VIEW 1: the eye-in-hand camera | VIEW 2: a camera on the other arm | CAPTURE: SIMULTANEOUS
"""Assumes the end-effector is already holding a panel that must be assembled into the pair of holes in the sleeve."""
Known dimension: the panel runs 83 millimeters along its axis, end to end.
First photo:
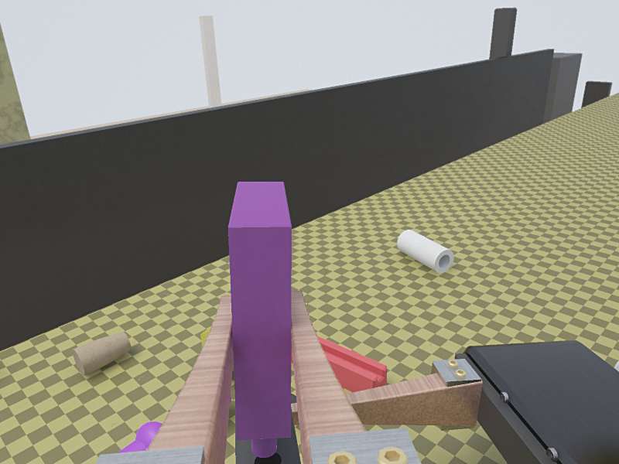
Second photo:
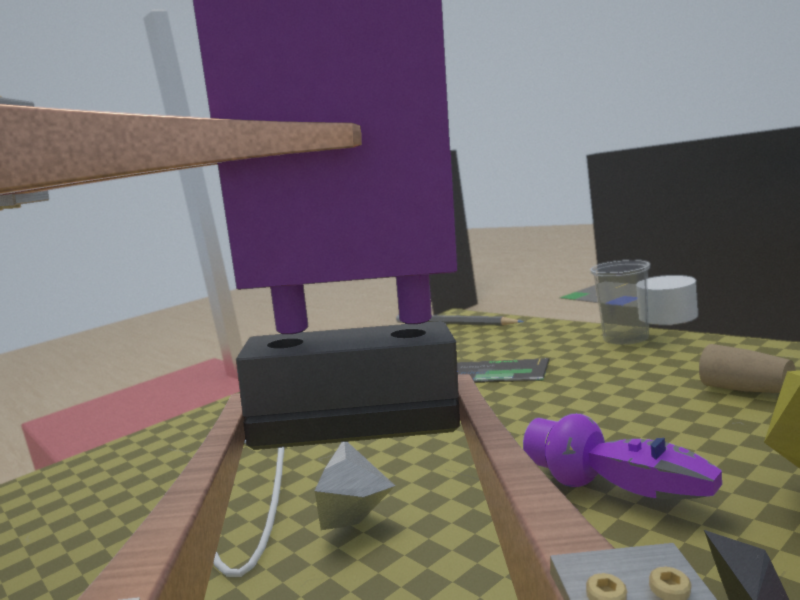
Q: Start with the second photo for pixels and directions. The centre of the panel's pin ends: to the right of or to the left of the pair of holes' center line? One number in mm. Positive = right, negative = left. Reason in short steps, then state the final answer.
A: Leading end at x=354, y=325, pair of holes at x=347, y=338
Gap along the axis ≈ 3.3 mm
Pushed straight in, it lands at x=355, y=337
Its miss has a component of 8.0 px right
Scale that way ≈ 3.95 px/mm
Offset = 8.0 / 3.95 = 2.0 mm
=> 2.0
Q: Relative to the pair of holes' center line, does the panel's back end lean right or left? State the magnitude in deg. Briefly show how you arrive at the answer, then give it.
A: Leading end at x=354, y=325
50 mm back along its center line: x=333, y=120
If it were straight, that would be at x=337, y=120
The difference has a component of 4.5 px left
At about 4.27 px/mm, that's 4.5 / 4.27 = 1.1 mm
Its back end leans asin(1.1 / 50) = 1° that way, so its leading end points right
=> Left, 1°
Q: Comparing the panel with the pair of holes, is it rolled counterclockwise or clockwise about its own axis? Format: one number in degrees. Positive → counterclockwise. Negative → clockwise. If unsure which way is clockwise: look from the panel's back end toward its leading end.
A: -3
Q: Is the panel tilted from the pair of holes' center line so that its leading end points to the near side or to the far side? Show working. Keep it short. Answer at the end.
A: If it were straight, the panel would be seen about 76° from end-on
It's seen about 73° from end-on
Its back end leans 76 - 73 = 3° to the near side, so its leading end points to the far side
=> Far side
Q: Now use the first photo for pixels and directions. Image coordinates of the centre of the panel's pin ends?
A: x=264, y=418
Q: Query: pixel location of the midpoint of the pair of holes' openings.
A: x=265, y=429
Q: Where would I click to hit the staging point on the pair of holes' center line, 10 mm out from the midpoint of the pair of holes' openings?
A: x=262, y=406
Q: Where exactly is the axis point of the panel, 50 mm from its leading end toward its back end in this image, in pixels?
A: x=262, y=295
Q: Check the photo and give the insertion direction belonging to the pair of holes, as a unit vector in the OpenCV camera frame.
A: [0.05, 0.95, 0.31]
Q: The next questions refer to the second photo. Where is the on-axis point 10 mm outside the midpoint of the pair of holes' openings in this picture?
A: x=344, y=299
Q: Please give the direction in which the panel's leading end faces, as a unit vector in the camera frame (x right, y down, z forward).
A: [0.08, 0.96, 0.27]
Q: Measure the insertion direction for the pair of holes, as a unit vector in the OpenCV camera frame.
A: [0.06, 0.98, 0.20]
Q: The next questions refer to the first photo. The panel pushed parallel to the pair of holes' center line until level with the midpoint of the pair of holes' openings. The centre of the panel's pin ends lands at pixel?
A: x=265, y=426
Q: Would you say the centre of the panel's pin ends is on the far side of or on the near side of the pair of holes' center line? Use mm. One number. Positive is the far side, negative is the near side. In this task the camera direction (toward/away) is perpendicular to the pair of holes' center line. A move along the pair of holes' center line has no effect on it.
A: 2.0
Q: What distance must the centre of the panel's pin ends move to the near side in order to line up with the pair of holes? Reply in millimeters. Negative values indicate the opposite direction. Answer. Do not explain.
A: 2.0
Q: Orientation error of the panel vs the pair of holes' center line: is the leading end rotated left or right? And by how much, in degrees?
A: Left, 4°
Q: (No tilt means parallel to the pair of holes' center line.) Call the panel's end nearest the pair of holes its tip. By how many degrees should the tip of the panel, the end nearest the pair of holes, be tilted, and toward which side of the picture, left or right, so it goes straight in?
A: 4° to the right
